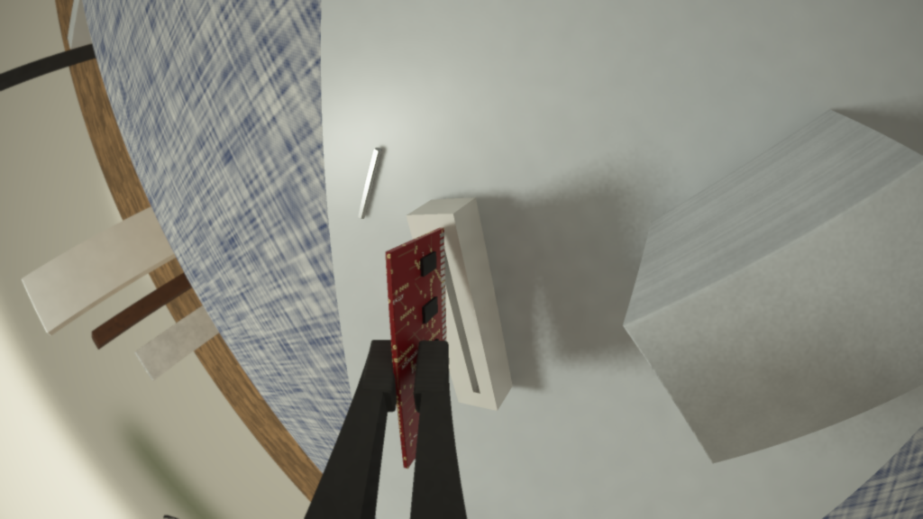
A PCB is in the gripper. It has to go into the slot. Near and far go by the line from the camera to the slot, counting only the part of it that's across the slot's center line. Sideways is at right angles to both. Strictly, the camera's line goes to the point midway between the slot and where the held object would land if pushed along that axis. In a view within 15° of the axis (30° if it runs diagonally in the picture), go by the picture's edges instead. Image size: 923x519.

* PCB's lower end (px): (444, 324)
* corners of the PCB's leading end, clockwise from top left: (439, 231), (444, 231), (448, 403), (444, 402)
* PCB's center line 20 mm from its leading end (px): (421, 348)
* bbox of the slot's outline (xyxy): [433, 237, 480, 393]
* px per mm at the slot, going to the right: 2.8
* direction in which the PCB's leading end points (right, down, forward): [0.30, -0.24, 0.92]
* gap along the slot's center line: 8.3 mm
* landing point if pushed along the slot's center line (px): (456, 311)
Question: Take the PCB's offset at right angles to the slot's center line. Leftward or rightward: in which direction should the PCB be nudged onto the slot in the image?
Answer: Rightward
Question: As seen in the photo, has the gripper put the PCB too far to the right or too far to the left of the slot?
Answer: It has put it too far to the left.
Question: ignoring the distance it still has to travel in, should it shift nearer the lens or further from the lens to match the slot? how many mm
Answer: further from the lens, 4.0 mm
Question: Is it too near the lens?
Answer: Yes
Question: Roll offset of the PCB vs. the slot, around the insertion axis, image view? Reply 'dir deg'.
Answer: cw 6.2
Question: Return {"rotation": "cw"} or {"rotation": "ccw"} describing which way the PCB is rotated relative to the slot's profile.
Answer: {"rotation": "cw"}
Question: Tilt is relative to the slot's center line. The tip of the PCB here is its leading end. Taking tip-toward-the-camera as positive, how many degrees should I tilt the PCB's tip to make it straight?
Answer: 18.6 degrees
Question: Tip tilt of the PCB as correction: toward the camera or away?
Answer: As correction, the tip should be tilted 18.6° toward the camera.
